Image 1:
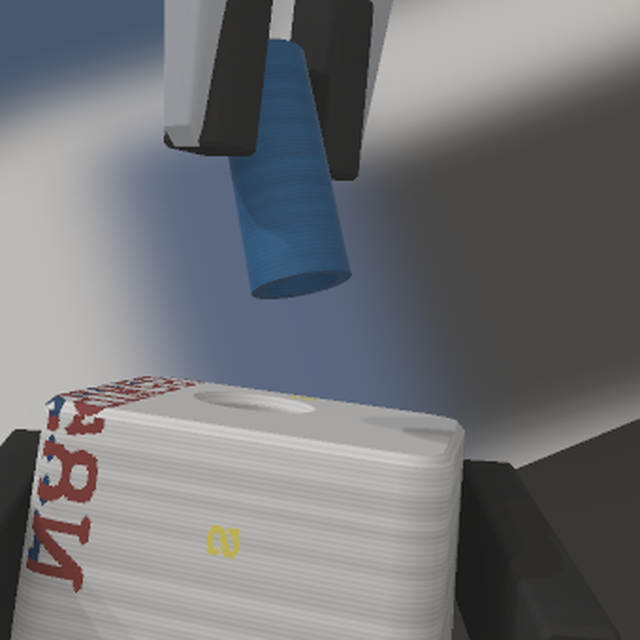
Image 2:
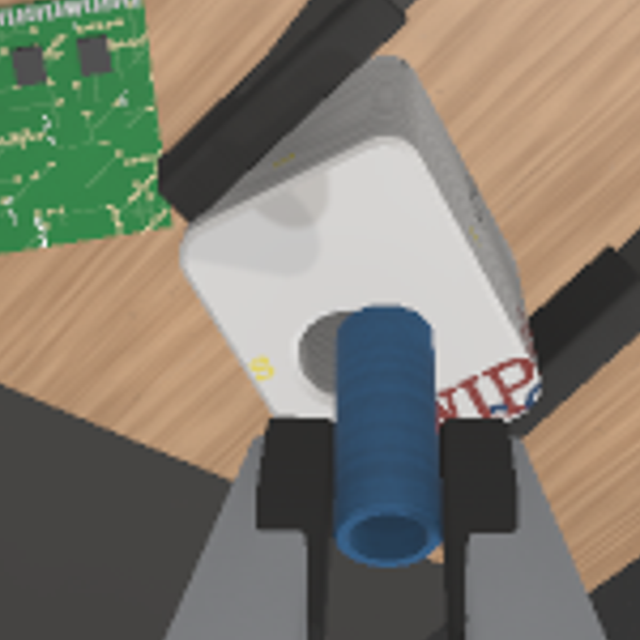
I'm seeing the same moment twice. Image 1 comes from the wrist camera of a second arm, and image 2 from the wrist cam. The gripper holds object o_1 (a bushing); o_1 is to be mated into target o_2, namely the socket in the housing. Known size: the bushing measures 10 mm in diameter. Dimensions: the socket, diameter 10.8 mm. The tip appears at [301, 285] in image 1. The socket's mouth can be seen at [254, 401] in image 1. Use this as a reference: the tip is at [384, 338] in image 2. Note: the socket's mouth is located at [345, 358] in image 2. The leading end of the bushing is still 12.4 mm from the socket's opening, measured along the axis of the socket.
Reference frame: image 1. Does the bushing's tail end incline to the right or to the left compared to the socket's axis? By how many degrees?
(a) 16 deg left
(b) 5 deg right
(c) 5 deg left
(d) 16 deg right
a
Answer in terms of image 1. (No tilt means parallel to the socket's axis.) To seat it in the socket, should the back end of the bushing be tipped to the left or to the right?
right
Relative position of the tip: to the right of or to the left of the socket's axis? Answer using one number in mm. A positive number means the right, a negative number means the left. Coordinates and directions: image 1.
3.5
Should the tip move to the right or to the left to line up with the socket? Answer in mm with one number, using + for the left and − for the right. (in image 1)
3.5
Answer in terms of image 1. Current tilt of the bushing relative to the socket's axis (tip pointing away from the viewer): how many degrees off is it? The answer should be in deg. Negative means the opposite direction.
-14
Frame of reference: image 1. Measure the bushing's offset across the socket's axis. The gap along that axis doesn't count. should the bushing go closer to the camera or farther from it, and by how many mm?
farther from the camera, 9.0 mm
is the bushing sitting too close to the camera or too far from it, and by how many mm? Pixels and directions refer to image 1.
too close to the camera, 9.0 mm
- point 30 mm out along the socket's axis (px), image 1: [285, 117]
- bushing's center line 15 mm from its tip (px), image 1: [274, 142]
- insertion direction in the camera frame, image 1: [-0.11, 0.97, -0.20]
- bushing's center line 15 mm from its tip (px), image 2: [386, 454]
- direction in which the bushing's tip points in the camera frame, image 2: [-0.01, -0.71, 0.70]
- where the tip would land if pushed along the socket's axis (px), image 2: [385, 289]
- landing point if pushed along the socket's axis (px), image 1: [288, 418]
